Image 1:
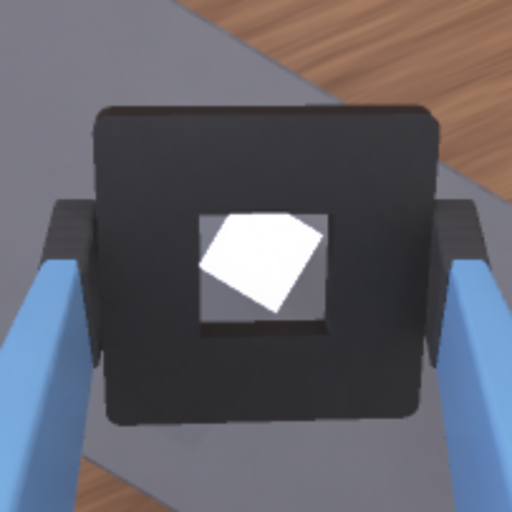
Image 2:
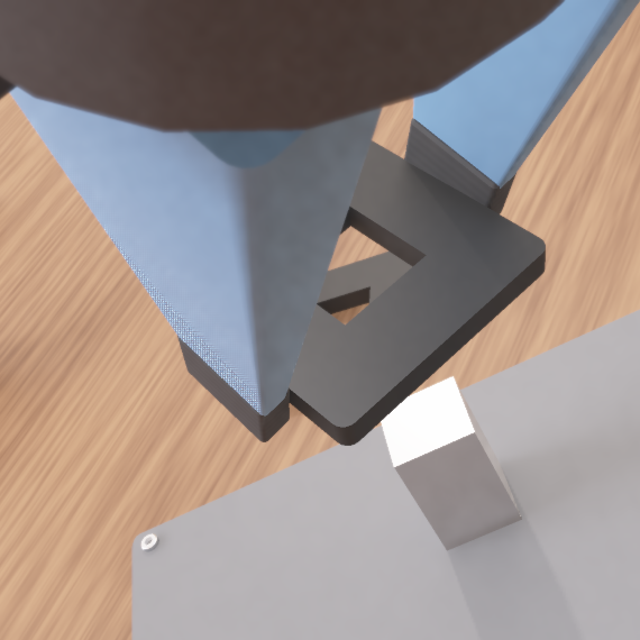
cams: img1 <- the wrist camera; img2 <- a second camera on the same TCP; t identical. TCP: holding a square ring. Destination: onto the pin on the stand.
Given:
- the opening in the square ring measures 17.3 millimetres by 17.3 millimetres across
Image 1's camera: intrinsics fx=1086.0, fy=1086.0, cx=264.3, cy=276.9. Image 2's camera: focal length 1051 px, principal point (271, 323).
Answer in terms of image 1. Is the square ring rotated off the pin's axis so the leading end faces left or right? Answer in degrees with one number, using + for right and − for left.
-5
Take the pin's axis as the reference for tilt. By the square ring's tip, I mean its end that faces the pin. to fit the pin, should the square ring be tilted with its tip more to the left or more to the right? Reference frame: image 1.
right
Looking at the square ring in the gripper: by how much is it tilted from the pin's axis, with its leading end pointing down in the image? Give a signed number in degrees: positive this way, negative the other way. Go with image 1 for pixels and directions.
-20
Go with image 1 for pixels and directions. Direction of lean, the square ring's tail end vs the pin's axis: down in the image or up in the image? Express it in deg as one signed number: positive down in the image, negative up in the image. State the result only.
20
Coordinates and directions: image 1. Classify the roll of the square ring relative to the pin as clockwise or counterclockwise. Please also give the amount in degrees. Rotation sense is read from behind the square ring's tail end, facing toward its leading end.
31° counterclockwise
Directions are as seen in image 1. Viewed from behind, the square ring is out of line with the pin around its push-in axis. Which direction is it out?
Counterclockwise
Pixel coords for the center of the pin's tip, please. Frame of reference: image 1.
(260, 250)
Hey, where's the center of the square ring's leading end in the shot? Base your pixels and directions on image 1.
(263, 262)
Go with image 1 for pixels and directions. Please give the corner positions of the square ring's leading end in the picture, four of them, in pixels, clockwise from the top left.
(94, 105), (432, 104), (410, 399), (108, 407)
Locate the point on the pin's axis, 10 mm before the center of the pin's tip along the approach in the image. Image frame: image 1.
(260, 252)
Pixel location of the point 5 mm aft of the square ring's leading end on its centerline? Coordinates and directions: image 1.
(266, 276)
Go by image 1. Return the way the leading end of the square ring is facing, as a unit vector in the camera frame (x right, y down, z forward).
[-0.08, -0.38, 0.92]
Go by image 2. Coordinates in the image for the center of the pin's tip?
(424, 420)
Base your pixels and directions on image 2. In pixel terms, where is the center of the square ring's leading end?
(350, 283)
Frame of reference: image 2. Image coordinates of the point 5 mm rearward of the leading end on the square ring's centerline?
(346, 262)
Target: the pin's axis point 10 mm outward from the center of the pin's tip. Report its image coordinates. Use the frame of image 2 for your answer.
(402, 383)
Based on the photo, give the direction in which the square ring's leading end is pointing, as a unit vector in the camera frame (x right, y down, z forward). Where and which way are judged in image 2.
[0.19, 0.61, 0.77]
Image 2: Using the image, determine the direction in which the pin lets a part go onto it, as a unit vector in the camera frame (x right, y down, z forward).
[0.46, 0.69, 0.56]
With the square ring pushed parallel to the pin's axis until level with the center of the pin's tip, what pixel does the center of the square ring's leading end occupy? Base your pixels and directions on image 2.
(429, 420)
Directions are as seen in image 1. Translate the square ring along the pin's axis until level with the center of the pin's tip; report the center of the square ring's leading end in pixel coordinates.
(263, 256)
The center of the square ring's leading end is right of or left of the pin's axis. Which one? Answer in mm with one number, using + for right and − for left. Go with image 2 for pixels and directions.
0.8
